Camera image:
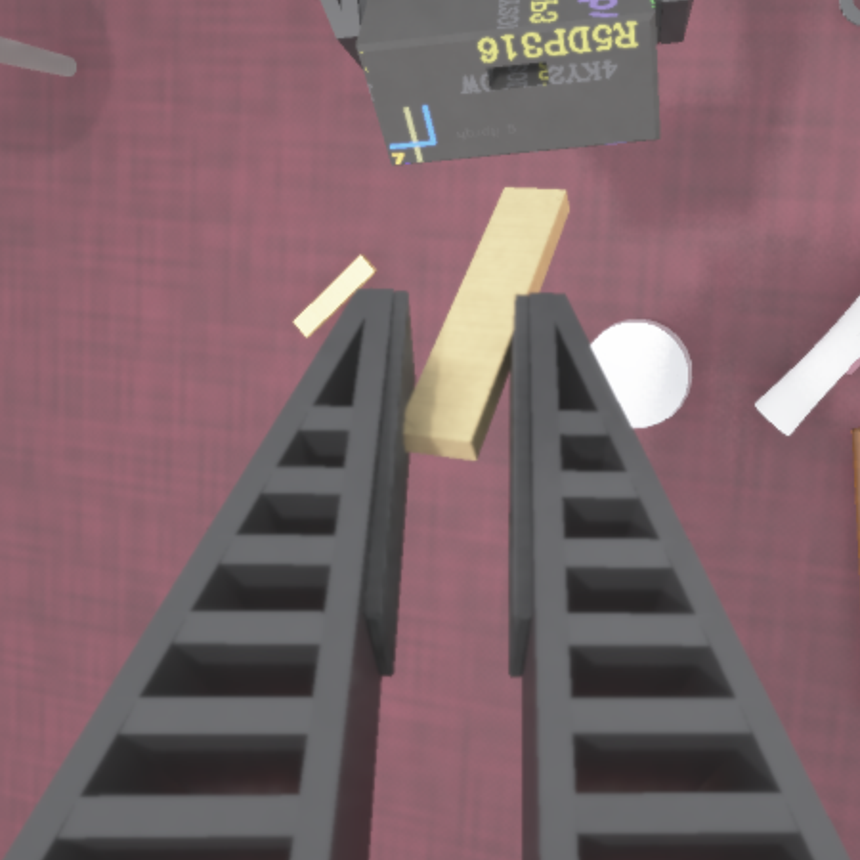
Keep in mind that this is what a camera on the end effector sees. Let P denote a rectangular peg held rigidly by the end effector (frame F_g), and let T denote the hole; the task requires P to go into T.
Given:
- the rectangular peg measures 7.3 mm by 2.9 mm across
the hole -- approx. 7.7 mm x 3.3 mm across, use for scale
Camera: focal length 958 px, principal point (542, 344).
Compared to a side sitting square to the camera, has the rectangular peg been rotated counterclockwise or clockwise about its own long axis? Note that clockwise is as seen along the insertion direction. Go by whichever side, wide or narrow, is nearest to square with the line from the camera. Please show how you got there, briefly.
Across its tip, its midline runs from (507, 197) to (568, 200)
Square to the camera, that would run from (507, 186) to (566, 210)
So it's rolled about 26° counterclockwise
Final answer: counterclockwise

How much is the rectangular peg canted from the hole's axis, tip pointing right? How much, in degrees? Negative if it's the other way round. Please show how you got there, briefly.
Tip at (537, 198)
30 mm back along its center line: (454, 401)
If it were straight, that would be at (533, 403)
The difference has a component of 79.2 px left
At about 10.69 px/mm, that's 79.2 / 10.69 = 7.4 mm
Its rear end leans asin(7.4 / 30) = 14° that way, so its tip points right
Final answer: 14

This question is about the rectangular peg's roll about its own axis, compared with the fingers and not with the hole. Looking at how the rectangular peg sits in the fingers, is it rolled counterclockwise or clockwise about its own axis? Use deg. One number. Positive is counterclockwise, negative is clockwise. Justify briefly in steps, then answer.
Across its tip, its midline runs from (507, 197) to (568, 200)
Square in the fingers, that would run from (506, 191) to (568, 205)
So it's rolled about 13° counterclockwise
Final answer: 13

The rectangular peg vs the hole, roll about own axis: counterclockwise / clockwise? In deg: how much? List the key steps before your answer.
Across its tip, its midline runs from (507, 197) to (568, 200)
Matched to the hole, that would run from (506, 196) to (568, 200)
So it's rolled about 2° counterclockwise
Final answer: counterclockwise, 2°

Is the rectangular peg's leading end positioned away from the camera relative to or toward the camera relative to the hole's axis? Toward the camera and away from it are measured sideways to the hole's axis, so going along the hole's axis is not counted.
away

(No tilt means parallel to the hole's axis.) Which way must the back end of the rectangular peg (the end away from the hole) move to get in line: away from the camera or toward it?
Toward it

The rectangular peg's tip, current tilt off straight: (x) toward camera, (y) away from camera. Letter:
x
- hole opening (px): (518, 76)
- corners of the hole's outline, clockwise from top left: (486, 68), (546, 61), (549, 84), (490, 90)
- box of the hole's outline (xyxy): [486, 61, 549, 90]
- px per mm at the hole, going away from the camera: 6.9
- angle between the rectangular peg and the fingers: 17°
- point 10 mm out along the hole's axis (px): (516, 121)
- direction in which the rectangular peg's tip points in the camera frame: [0.26, -0.73, 0.63]
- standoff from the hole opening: 21.5 mm
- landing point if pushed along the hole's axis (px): (539, 93)
